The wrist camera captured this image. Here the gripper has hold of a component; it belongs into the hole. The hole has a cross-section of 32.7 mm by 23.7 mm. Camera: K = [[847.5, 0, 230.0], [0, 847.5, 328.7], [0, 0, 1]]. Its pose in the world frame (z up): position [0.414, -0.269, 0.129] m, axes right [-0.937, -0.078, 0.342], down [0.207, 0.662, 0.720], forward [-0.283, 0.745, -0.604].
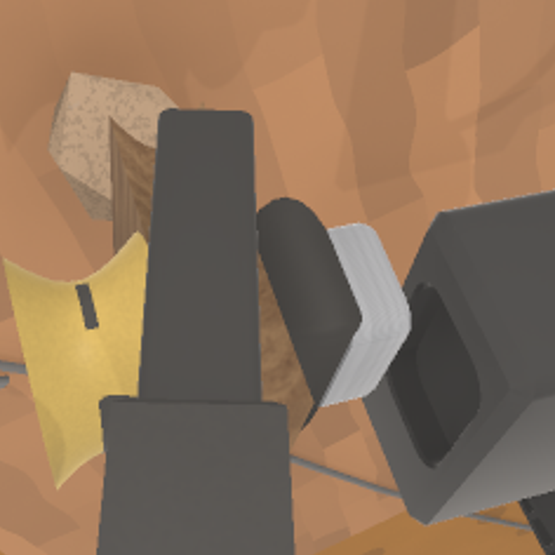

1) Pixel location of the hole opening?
[427, 379]

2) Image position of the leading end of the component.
[369, 312]

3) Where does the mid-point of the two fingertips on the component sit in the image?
[201, 307]

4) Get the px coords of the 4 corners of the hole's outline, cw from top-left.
[426, 271], [486, 395], [427, 475], [381, 366]

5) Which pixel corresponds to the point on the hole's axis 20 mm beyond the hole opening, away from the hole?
[320, 404]

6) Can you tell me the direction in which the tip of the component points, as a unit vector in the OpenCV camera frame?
[0.95, -0.21, 0.22]

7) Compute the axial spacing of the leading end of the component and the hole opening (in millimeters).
12.2

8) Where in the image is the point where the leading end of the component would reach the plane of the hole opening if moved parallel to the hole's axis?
[437, 297]

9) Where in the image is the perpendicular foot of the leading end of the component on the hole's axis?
[363, 394]

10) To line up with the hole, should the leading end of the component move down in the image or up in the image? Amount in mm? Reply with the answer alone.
13.1 mm down

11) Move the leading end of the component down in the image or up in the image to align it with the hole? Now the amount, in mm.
13.1 mm down

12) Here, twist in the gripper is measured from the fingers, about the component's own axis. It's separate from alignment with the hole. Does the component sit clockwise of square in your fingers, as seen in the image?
Yes

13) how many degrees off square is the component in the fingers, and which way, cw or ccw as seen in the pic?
10° cw

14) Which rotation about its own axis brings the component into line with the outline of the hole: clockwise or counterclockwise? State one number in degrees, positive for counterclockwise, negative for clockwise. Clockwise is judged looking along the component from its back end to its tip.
4

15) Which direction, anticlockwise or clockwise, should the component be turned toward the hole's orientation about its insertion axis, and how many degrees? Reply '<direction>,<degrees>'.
anticlockwise,4

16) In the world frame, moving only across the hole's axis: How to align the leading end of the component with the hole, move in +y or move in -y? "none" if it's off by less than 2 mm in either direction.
+y

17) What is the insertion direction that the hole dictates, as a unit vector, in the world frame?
[-1.00, -0.05, 0.06]

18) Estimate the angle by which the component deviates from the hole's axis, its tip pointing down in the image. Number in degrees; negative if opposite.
-1

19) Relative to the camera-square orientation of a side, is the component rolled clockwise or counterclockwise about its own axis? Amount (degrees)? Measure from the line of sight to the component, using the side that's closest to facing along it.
25° counterclockwise

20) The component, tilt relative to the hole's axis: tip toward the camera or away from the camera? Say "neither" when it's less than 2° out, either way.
neither

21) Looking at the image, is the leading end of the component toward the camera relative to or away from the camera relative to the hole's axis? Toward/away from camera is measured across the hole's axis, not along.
Toward

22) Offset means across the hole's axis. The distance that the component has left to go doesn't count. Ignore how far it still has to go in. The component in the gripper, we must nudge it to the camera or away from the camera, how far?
Away from the camera, 11.5 mm.
